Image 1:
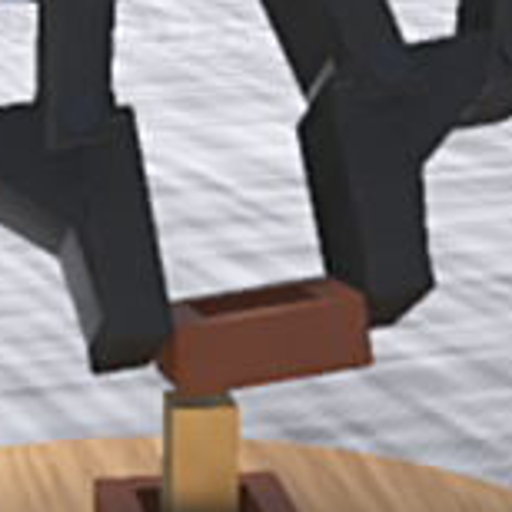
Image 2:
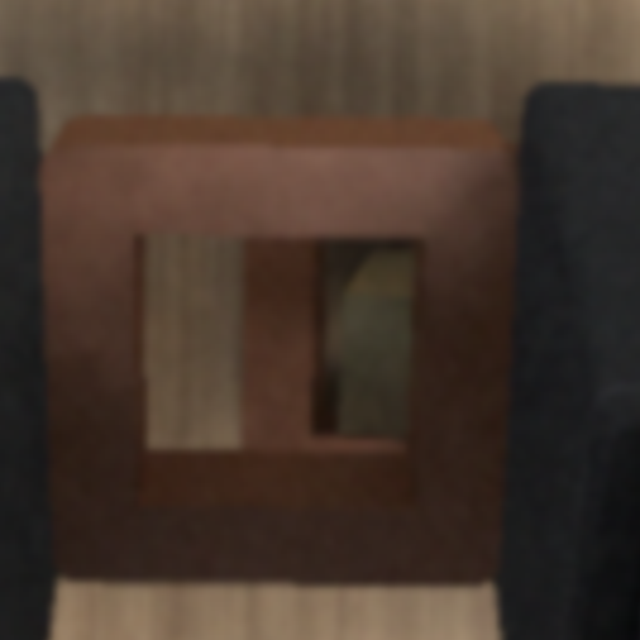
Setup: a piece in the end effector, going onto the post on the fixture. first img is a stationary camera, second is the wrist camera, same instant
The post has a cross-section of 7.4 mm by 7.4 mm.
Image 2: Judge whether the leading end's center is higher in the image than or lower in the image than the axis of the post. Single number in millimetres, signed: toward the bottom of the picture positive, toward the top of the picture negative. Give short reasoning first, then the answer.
Leading end at [278, 326], post at [412, 367]
Gap along the axis ≈ 4.0 mm
Pushed straight on, it lands at [288, 314]
Its miss has a component of 49.6 px toward the top of the picture
Scale that way ≈ 19.09 px/mm
Offset = 49.6 / 19.09 = 2.6 mm
Answer: -2.6

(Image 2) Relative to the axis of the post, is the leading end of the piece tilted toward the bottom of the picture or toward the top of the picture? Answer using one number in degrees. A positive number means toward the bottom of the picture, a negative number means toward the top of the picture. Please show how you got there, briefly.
Leading end at [278, 326]
10 mm back along its center line: [277, 392]
If it were straight, that would be at [248, 360]
The difference has a component of 32.0 px toward the bottom of the picture
At about 22.0 px/mm, that's 32.0 / 22.0 = 1.5 mm
Its rear end leans asin(1.5 / 10) = 9° that way, so its leading end points toward the top of the picture
Answer: -9
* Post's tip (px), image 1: [200, 398]
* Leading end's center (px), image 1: [262, 368]
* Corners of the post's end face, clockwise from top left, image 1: [162, 390], [227, 387], [239, 407], [173, 410]
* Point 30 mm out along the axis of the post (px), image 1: [203, 135]
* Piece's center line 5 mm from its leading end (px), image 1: [255, 323]
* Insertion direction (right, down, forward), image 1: [-0.01, 1.00, 0.09]
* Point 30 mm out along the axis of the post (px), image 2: [358, 509]
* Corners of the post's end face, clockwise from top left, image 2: [343, 293], [485, 299], [480, 440], [339, 433]
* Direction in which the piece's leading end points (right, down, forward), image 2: [0.01, -0.33, 0.94]
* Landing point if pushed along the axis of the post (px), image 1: [261, 403]
